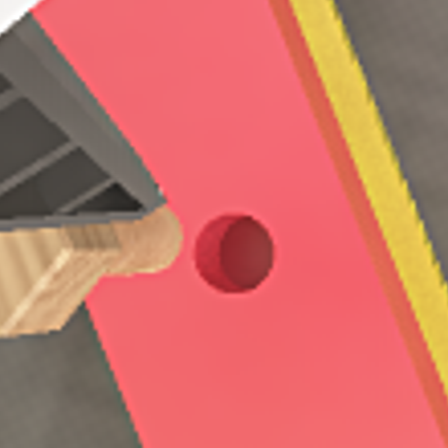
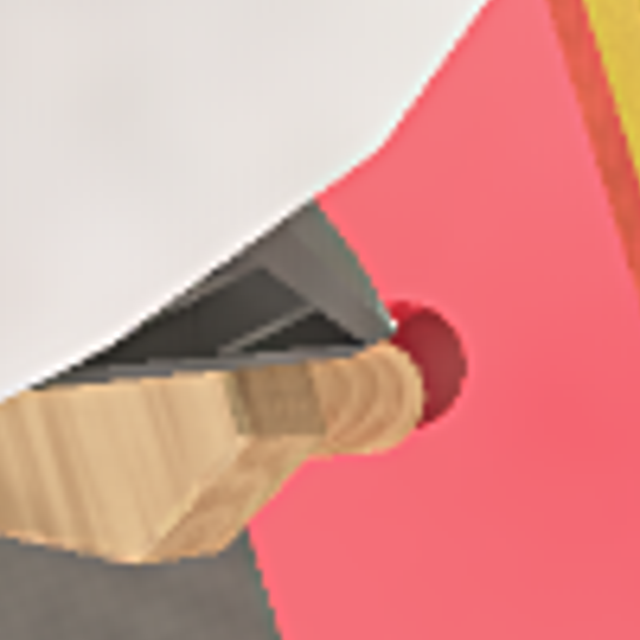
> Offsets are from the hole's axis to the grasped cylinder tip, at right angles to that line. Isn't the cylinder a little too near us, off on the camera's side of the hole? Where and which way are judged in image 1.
No
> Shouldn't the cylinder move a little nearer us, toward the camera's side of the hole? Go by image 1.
Yes
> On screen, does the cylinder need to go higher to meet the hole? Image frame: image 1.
No
